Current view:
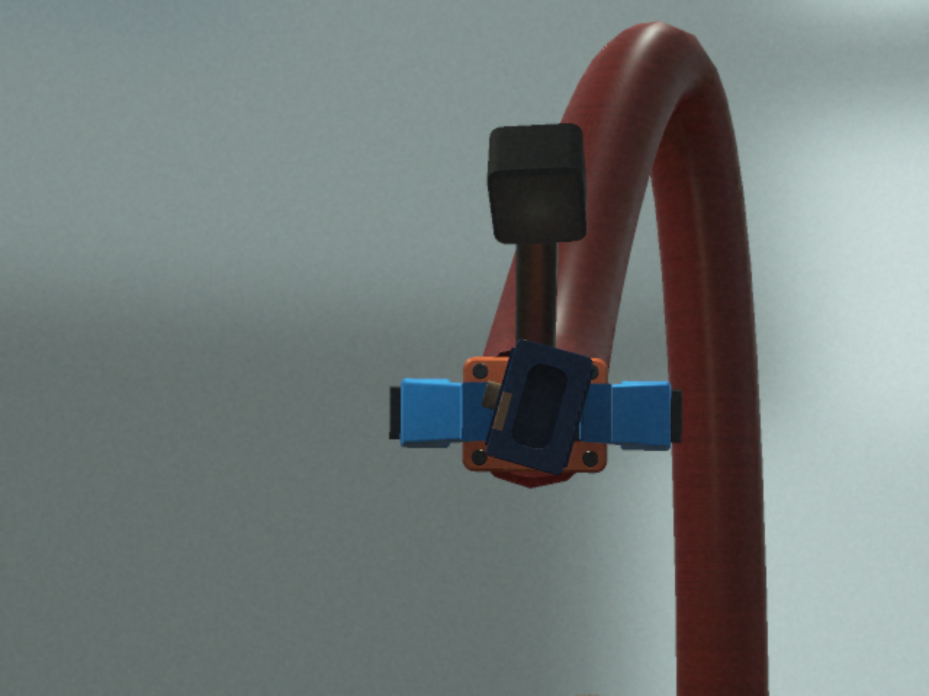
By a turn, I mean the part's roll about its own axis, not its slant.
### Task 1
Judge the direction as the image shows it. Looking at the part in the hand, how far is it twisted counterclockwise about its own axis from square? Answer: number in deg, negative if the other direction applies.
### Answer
-15.0

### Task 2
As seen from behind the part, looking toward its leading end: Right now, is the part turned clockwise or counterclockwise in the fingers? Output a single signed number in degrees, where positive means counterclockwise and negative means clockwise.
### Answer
15.0
